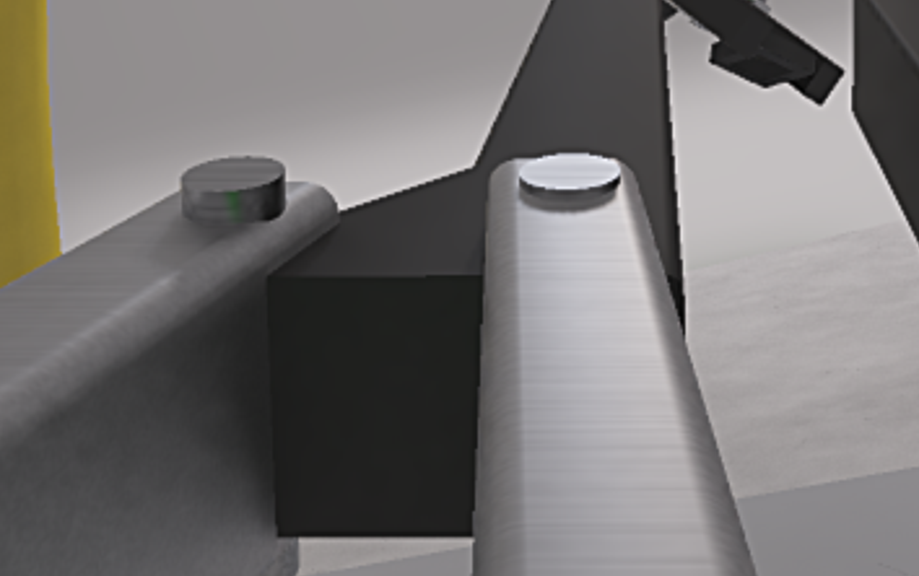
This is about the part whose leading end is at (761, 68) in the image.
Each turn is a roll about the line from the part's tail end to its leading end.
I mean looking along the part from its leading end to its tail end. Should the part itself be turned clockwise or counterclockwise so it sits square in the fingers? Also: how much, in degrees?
12.4 degrees clockwise
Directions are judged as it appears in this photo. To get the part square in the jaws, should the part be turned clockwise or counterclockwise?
clockwise
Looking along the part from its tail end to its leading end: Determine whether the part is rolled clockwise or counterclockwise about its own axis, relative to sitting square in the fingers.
clockwise
